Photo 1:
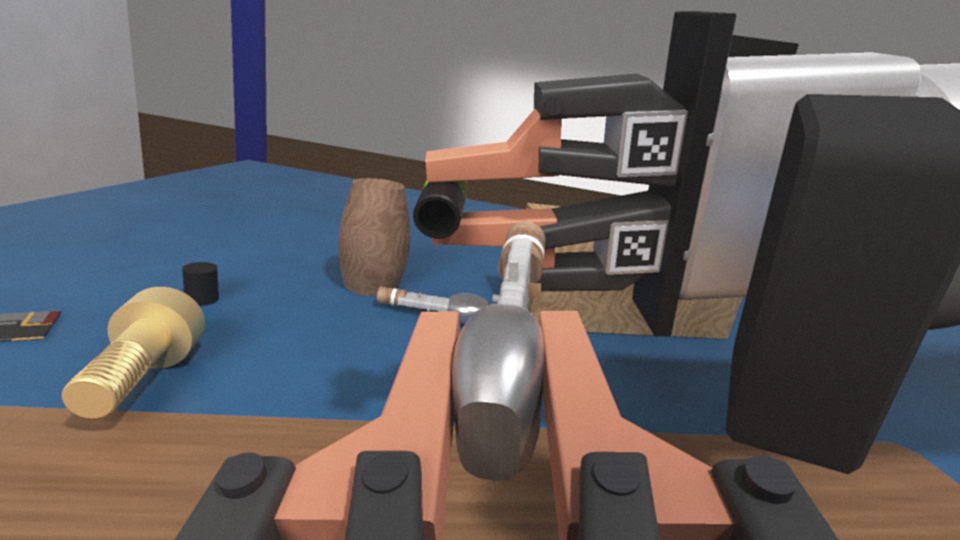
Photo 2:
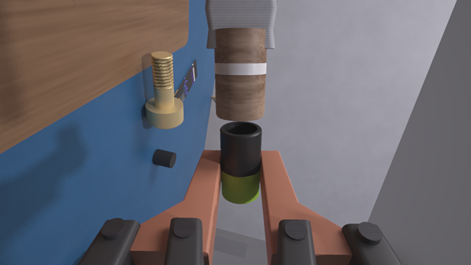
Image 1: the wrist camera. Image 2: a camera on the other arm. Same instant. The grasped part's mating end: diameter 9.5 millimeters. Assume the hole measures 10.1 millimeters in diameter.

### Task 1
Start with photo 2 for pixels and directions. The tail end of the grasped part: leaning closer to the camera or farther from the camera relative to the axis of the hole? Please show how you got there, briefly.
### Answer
Tip at (240, 115)
10 mm back along its center line: (240, 62)
If it were straight, that would be at (240, 62)
The difference has a component of 0.7 px farther from the camera
At about 0.71 px/mm, that's 0.7 / 0.71 = 1.0 mm
Its tail end leans asin(1.0 / 10) = 6° that way, so its tip points closer to the camera
Answer: farther
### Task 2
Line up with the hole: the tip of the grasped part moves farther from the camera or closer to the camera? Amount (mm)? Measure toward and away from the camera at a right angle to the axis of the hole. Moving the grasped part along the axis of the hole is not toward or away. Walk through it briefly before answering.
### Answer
Photo 2: tip at (240, 115), hole at (240, 128)
Photo 1: tip at (525, 238), hole at (436, 217)
Let g be the gap along the axis, d the offset away from photo 2's camera, and s the offset to the right in photo 2
s ≈ -0.2 mm
In photo 2 it looks 2.5 mm out along the axis: 0.93 g + 0.38 d = 2.5
In photo 1 it looks 21.9 mm across the axis (right is positive): -0.93 d - 0.36 s = 21.9
Solving: g = 12.3 mm, d = -23.5 mm
Answer: farther, 23.5 mm
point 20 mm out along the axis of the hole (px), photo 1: (424, 252)
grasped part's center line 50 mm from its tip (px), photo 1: (501, 377)
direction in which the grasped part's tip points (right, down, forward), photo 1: [0.16, -0.49, 0.86]
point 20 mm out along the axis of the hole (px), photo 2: (241, 60)
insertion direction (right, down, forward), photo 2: [0.00, 0.92, 0.40]
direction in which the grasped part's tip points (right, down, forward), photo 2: [0.00, 0.95, 0.30]
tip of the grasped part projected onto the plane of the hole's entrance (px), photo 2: (239, 169)
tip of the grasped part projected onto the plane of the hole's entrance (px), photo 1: (524, 218)
